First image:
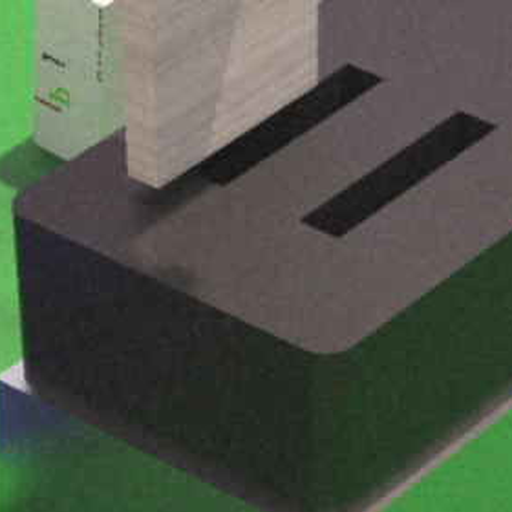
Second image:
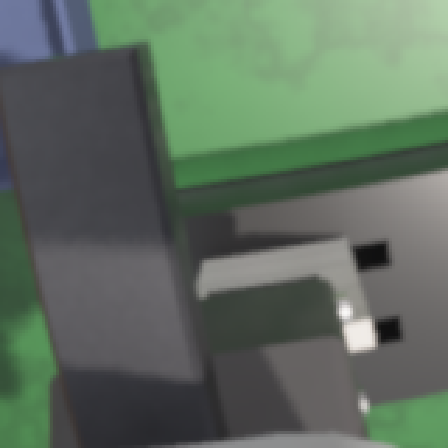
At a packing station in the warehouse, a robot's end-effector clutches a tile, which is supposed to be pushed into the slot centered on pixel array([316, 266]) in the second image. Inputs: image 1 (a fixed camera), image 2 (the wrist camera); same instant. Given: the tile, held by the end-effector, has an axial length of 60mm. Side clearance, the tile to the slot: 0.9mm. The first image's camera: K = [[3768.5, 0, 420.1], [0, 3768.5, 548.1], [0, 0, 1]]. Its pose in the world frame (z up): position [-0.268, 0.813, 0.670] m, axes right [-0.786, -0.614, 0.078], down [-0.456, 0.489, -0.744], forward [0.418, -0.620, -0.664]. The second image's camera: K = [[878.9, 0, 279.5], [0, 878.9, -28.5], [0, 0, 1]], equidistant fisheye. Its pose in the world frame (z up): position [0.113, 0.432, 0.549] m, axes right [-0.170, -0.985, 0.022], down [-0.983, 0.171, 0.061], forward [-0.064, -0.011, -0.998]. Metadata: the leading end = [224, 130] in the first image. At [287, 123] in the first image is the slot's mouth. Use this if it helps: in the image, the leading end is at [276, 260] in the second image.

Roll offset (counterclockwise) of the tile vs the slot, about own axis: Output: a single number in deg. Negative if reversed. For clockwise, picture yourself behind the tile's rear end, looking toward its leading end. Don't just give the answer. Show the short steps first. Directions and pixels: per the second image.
Across its leading end, its midline runs from [205, 271] to [348, 248]
Matched to the slot, that would run from [205, 271] to [348, 248]
So it's rolled about 0°
Answer: 0

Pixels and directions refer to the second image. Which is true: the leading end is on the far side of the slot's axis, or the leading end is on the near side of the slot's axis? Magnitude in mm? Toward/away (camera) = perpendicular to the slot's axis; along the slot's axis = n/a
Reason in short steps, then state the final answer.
The second image: leading end at [276, 260], slot at [316, 266]
The first image: leading end at [224, 130], slot at [287, 123]
Let g be the gap along the axis, d the offset away from the second image's camera, and s the offset to the right in the second image
s ≈ -10.3 mm
In the second image it looks -3.0 mm out along the axis: 0.31 g + 0.95 d + 0.07 s = -3.0
In the first image it looks -0.8 mm out along the axis: 0.85 g - 0.38 d + 0.38 s = -0.8
Solving: g = 2.3 mm, d = -3.1 mm
Answer: Near side, 3.1 mm

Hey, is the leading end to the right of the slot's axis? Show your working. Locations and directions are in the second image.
Leading end at [276, 260], slot at [316, 266]
Gap along the axis ≈ 2.2 mm
Pushed straight in, it lands at [276, 258]
Its miss has a component of 39.3 px left
Scale that way ≈ 3.81 px/mm
Offset = 39.3 / 3.81 = 10.3 mm
Answer: No

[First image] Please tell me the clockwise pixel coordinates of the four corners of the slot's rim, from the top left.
[184, 169], [347, 63], [386, 79], [223, 187]

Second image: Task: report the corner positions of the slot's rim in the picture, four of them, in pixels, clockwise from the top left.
[240, 264], [388, 239], [392, 266], [245, 291]

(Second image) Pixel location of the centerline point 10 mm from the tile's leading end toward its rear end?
[276, 272]

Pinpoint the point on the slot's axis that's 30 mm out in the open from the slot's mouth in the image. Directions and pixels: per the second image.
[322, 304]

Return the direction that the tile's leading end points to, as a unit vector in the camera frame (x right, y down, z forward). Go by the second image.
[-0.01, 0.03, 1.00]

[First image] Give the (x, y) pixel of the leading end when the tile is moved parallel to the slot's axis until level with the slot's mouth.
[224, 142]

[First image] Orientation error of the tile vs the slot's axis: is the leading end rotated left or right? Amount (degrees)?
0°

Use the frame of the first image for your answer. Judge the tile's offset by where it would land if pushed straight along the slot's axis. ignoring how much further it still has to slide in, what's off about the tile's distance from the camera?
it's too close

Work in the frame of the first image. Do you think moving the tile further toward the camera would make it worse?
Yes
